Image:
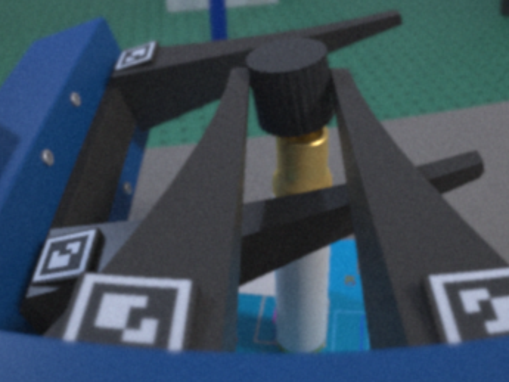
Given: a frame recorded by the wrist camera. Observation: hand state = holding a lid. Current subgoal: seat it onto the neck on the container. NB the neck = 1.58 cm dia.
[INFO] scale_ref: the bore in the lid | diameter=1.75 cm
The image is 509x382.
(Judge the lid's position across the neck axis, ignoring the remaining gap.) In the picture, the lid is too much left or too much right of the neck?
Too much left
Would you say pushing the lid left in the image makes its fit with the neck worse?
Yes
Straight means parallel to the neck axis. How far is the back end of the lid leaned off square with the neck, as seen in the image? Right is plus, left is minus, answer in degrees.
-8°
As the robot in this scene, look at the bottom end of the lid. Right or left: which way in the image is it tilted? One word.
right
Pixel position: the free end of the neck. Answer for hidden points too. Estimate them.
[302, 131]
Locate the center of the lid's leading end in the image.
[296, 116]
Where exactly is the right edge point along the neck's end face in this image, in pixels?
[328, 131]
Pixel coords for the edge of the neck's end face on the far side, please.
[302, 118]
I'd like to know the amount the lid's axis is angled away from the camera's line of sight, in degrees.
61 deg
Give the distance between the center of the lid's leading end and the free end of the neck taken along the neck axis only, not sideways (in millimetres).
4.5 mm
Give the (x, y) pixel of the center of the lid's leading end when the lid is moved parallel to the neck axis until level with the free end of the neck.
[296, 129]
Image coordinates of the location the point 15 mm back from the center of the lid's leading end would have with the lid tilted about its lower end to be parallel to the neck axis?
[295, 71]
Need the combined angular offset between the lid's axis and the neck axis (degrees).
8 deg
